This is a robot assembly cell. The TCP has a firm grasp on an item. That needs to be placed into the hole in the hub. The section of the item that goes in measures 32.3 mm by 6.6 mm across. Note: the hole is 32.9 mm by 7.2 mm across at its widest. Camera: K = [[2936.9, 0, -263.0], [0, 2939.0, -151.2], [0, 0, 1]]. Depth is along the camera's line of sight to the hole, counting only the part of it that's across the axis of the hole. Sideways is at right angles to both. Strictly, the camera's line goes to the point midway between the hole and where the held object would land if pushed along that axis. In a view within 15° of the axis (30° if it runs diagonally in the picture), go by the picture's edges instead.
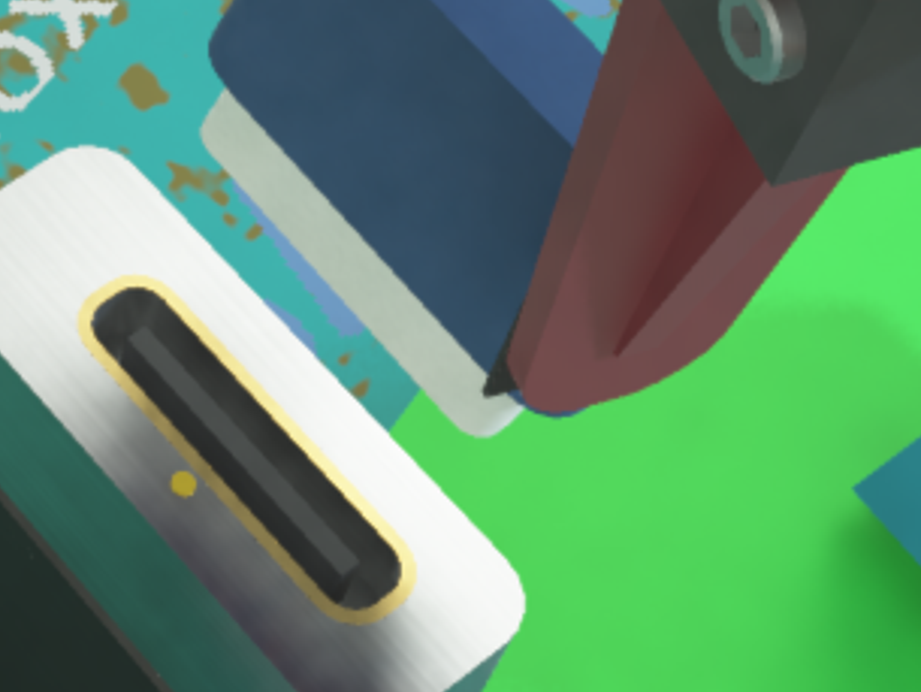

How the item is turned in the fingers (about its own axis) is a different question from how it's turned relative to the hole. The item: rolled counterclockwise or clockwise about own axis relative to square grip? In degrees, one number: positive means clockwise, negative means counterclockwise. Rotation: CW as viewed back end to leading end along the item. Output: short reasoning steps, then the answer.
Across its leading end, its midline runs from (215, 113) to (502, 429)
Square in the fingers, that would run from (274, 93) to (441, 454)
So it's rolled about 21° counterclockwise
Answer: -21

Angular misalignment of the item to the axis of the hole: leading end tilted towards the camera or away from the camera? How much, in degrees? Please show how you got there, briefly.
Leading end at (354, 266)
30 mm back along its center line: (525, 44)
If it were straight, that would be at (435, 48)
The difference has a component of 39.5 px away from the camera
At about 11.51 px/mm, that's 39.5 / 11.51 = 3.4 mm
Its back end leans asin(3.4 / 30) = 7° that way, so its leading end points towards the camera
Answer: Towards, 7°

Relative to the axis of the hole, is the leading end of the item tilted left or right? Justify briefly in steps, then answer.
Leading end at (354, 266)
30 mm back along its center line: (525, 44)
If it were straight, that would be at (435, 48)
The difference has a component of 83.9 px right
At about 14.9 px/mm, that's 83.9 / 14.9 = 5.6 mm
Its back end leans asin(5.6 / 30) = 11° that way, so its leading end points left
Answer: Left

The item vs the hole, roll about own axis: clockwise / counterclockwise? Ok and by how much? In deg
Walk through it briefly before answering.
Across its leading end, its midline runs from (215, 113) to (502, 429)
Matched to the hole, that would run from (219, 110) to (497, 432)
So it's rolled about 2° counterclockwise
Answer: Counterclockwise, 2°

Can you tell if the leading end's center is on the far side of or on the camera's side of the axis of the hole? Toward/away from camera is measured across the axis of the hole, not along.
Far side
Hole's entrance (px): (242, 442)
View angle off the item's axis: 40°
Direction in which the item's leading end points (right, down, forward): [-0.24, 0.62, 0.75]
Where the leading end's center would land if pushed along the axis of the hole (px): (312, 382)
